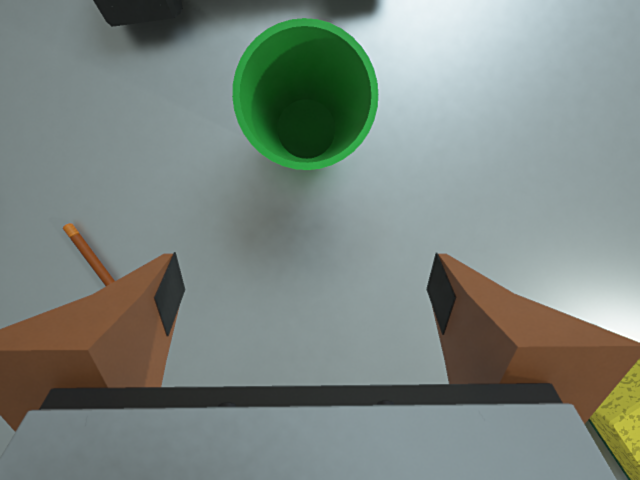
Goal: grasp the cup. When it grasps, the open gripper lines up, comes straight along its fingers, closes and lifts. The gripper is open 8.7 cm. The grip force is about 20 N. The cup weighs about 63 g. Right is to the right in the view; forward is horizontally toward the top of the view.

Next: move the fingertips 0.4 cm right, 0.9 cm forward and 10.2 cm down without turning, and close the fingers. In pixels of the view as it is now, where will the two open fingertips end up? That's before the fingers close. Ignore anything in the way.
(241, 222) and (384, 223)

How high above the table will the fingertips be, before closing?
5.9 cm

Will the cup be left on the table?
Yes.

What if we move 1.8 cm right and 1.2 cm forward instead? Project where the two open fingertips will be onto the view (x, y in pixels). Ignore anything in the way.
(233, 237) and (483, 238)

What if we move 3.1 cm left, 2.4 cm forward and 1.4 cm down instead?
(104, 199) and (338, 201)

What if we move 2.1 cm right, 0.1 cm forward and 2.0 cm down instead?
(250, 260) and (466, 260)

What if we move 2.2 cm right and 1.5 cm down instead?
(250, 263) and (473, 263)

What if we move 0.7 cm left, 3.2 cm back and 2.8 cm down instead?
(189, 330) and (392, 329)

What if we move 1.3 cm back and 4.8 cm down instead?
(215, 278) and (397, 277)

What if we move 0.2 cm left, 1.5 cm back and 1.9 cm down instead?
(192, 299) and (409, 299)

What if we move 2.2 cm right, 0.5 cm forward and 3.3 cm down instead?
(256, 244) and (456, 245)
